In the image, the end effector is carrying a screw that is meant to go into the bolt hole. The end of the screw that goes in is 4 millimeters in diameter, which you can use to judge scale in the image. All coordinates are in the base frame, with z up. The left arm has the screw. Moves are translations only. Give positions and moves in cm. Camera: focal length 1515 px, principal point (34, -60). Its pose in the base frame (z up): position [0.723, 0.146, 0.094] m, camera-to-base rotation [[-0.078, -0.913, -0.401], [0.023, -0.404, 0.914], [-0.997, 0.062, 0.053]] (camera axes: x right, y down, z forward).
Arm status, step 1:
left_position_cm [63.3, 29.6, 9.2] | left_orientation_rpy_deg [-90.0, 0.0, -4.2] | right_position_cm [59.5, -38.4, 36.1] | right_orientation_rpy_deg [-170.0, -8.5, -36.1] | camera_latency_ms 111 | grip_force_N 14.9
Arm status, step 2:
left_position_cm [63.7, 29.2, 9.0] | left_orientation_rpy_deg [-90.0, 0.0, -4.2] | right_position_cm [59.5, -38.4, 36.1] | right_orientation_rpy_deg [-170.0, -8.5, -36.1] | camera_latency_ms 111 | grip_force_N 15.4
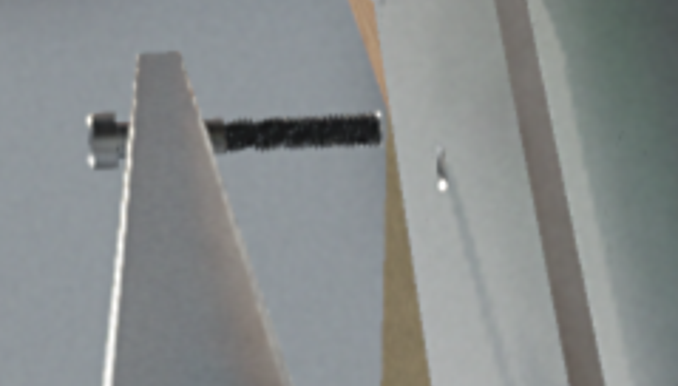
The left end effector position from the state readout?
[63.7, 29.2, 9.0]
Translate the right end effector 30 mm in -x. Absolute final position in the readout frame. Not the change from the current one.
[56.5, -38.4, 36.1]
